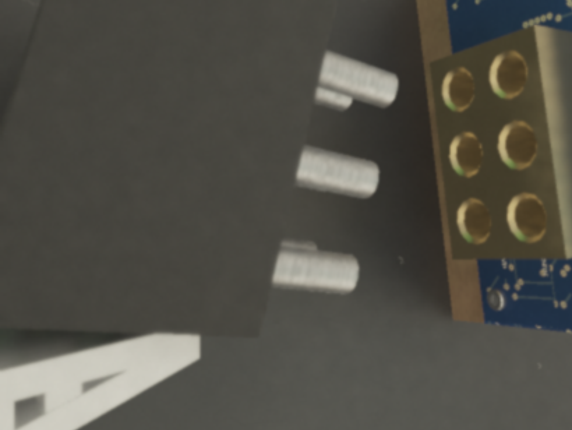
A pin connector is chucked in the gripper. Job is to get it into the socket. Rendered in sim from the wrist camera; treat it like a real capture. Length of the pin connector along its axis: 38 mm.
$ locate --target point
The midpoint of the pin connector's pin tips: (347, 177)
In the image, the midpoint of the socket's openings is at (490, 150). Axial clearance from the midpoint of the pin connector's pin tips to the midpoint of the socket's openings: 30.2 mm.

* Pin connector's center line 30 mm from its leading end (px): (101, 122)
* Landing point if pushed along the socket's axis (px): (492, 166)

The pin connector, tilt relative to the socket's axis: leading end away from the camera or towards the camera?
Towards

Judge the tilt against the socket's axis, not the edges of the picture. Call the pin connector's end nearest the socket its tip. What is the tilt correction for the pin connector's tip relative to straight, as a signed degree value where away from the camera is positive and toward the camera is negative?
+7°

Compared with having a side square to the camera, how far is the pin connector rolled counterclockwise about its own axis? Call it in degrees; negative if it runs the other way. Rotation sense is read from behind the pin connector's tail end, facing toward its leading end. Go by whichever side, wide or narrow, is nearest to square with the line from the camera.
+3

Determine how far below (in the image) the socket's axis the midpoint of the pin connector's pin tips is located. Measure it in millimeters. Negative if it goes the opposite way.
+3

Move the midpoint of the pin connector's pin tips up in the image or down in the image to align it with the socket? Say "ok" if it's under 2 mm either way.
Up

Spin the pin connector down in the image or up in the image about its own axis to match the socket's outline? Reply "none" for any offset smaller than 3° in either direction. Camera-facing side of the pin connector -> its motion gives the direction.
Up

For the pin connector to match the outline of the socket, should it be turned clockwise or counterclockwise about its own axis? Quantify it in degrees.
Counterclockwise, 9°
